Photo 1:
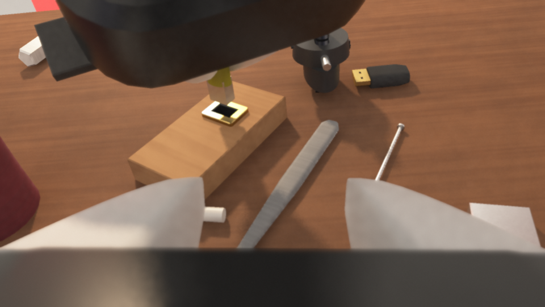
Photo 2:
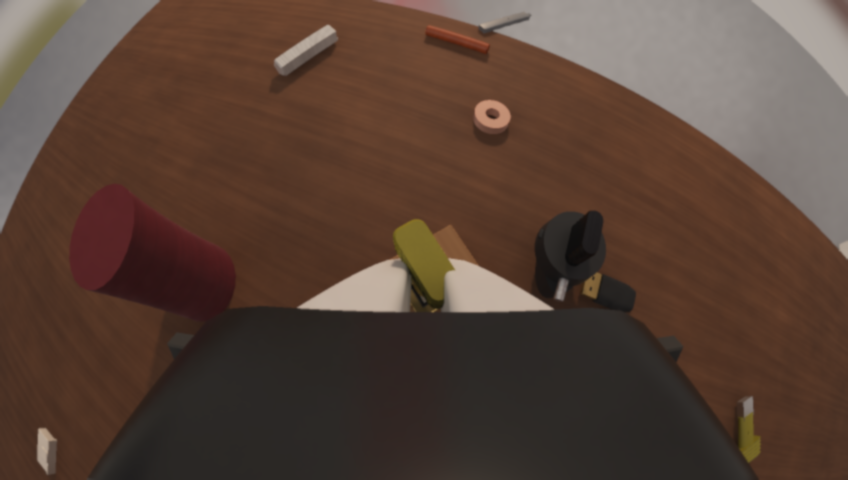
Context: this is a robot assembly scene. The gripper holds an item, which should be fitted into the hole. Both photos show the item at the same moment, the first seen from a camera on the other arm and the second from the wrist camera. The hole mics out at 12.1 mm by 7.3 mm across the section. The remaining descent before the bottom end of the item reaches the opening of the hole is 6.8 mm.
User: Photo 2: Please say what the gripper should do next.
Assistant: It's lined up and straight, so push it straight in.
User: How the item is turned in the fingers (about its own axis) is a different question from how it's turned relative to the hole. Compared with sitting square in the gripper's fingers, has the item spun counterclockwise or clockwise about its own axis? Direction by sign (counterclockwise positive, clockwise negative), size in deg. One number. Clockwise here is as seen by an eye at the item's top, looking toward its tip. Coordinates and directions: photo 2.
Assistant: 32
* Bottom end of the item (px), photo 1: (222, 99)
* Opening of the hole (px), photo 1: (224, 110)
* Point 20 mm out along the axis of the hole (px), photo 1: (218, 78)
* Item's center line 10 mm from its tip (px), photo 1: (219, 83)
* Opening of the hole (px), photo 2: (423, 290)
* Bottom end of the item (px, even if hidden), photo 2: (423, 287)
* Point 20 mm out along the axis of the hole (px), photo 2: (424, 281)
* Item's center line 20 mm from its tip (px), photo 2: (425, 278)
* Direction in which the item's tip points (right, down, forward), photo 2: [-0.03, 0.31, 0.95]
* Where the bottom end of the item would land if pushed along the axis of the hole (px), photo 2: (423, 290)
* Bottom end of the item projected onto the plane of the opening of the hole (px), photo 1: (224, 110)
